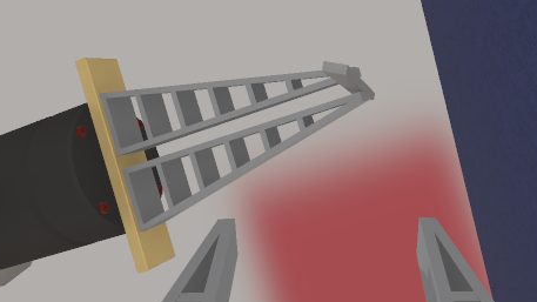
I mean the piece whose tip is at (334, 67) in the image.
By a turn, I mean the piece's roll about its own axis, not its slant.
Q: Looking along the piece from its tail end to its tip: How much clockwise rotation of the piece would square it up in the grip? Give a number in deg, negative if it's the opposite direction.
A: 28
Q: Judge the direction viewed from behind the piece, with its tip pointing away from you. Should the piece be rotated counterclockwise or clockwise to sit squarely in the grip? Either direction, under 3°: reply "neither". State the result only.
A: Clockwise
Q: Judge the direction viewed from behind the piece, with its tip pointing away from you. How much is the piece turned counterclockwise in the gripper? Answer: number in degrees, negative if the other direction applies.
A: 28
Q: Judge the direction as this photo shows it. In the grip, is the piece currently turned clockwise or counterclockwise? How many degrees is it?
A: 28° clockwise
